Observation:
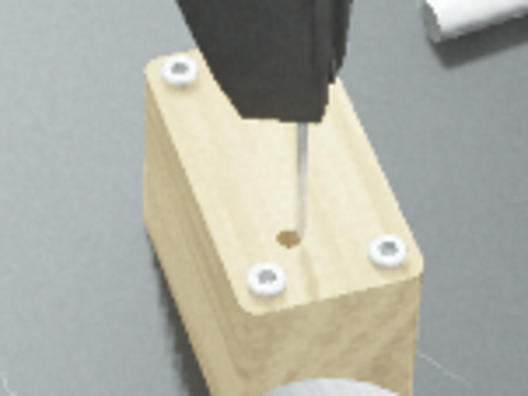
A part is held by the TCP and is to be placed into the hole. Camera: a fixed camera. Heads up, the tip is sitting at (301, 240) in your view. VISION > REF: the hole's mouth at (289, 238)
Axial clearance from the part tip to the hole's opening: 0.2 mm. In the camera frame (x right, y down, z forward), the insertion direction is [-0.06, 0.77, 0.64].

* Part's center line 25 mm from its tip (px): (301, 137)
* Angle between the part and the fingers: 7°
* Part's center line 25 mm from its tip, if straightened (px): (306, 138)
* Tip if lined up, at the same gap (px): (289, 237)
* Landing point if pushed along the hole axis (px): (301, 241)
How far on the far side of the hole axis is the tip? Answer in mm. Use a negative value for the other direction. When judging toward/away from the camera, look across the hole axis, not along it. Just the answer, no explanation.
-0.5
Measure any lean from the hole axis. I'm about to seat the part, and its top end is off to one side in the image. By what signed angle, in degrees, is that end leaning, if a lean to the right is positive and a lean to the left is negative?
-2°
